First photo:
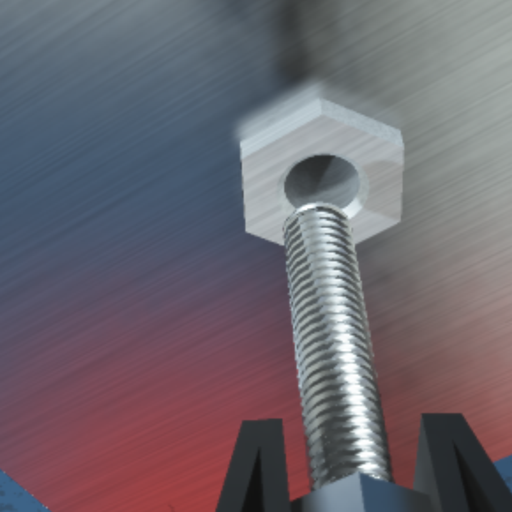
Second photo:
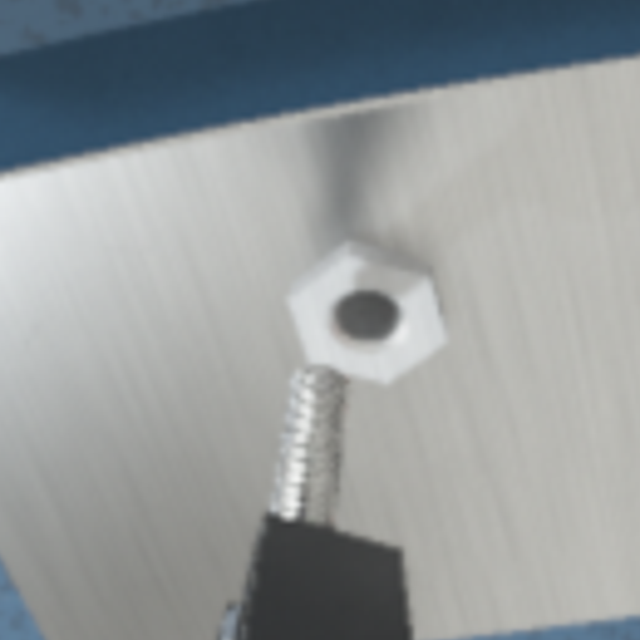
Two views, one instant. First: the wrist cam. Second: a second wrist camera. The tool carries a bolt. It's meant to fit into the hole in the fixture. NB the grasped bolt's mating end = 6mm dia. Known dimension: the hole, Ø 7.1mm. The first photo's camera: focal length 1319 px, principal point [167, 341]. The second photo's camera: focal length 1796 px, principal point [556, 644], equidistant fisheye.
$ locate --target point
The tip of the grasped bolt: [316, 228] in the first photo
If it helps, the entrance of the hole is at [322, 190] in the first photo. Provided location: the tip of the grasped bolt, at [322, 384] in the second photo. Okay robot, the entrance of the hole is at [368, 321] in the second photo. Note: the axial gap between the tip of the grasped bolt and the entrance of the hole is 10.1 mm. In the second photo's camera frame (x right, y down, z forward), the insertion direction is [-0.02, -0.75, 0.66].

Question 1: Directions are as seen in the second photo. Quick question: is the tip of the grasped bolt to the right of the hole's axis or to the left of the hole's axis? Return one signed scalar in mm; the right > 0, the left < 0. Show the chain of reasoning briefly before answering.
Tip at [322, 384], hole at [368, 321]
Gap along the axis ≈ 10.1 mm
Pushed straight in, it lands at [329, 321]
Its miss has a component of 38.1 px to the left
Scale that way ≈ 9.73 px/mm
Offset = 38.1 / 9.73 = 3.9 mm
=> -3.9

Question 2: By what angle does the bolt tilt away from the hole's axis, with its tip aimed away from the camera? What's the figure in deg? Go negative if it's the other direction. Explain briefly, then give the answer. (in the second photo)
If it were straight, the bolt would be seen about 40° from end-on
It's seen about 40° from end-on
Its rear end leans 40 - 40 = 0°
=> 0

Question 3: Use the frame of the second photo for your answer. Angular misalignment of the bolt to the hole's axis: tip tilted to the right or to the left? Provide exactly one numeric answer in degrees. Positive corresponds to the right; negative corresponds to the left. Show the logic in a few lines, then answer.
Tip at [322, 384]
10 mm back along its center line: [312, 451]
If it were straight, that would be at [314, 452]
The difference has a component of 2.3 px to the left
At about 10.56 px/mm, that's 2.3 / 10.56 = 0.2 mm
Its rear end leans asin(0.2 / 10) = 1° that way, so its tip points to the right
=> 1

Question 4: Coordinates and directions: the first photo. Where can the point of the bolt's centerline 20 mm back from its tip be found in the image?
[339, 392]

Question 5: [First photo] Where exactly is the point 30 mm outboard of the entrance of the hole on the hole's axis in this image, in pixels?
[354, 428]

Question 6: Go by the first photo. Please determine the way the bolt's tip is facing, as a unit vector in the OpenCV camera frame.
[0.00, -0.67, 0.74]

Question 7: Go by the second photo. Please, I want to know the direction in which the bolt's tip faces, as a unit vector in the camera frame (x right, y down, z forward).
[0.00, -0.74, 0.67]

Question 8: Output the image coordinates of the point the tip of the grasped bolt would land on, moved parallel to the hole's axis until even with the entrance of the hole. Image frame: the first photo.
[308, 158]

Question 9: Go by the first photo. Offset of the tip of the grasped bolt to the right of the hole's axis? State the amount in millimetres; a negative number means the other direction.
-0.9

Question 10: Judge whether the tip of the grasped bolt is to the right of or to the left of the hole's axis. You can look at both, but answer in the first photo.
left

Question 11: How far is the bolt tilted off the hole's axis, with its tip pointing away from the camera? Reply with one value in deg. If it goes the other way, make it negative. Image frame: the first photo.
1

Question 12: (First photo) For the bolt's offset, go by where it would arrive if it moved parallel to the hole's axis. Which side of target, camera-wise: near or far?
Near.

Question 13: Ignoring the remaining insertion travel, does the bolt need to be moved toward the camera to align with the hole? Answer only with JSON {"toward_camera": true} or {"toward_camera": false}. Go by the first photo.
{"toward_camera": false}
